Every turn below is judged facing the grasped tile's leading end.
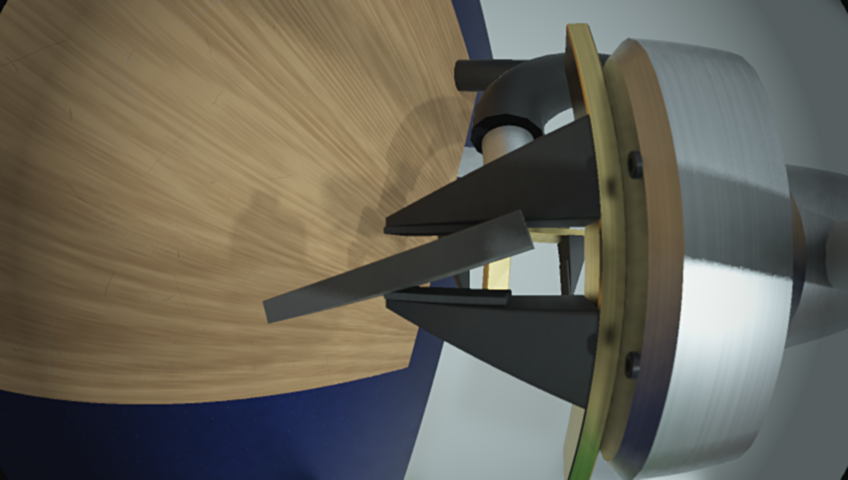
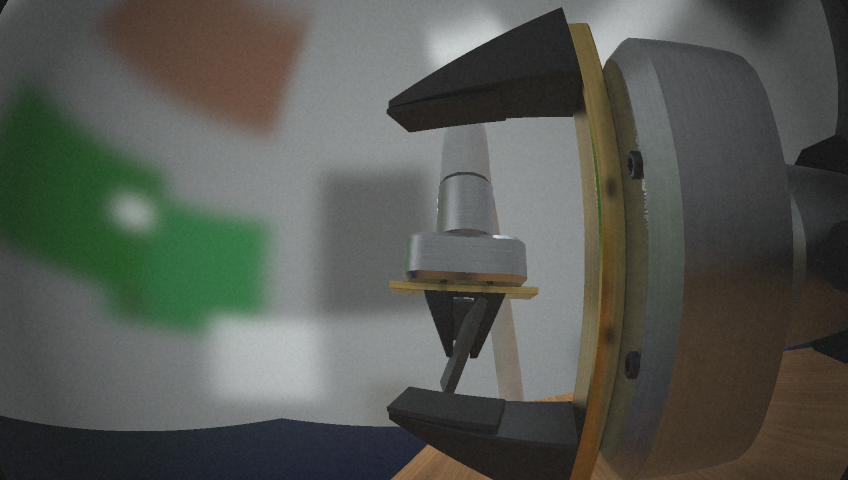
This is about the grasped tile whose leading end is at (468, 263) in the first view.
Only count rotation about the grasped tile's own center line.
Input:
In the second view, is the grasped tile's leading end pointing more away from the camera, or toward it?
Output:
Toward

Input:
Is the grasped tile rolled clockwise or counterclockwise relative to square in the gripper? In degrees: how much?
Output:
Clockwise, 18 degrees

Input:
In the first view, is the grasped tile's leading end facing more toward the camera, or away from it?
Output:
Away

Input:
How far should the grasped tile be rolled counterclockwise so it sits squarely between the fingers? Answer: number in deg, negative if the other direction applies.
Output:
+18
